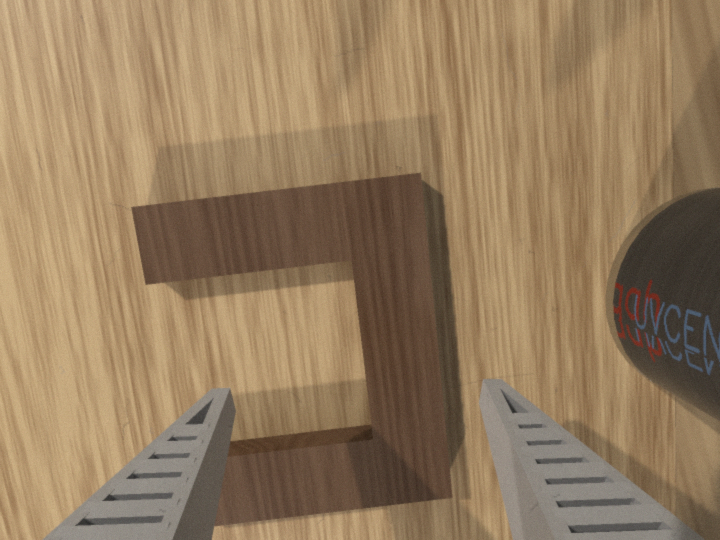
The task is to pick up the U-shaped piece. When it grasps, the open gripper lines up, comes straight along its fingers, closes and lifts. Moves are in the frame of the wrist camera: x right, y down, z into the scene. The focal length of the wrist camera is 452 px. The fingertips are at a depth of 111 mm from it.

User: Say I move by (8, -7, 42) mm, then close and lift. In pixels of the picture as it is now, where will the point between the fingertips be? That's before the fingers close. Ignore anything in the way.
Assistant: (381, 340)

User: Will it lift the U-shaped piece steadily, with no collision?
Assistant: Yes
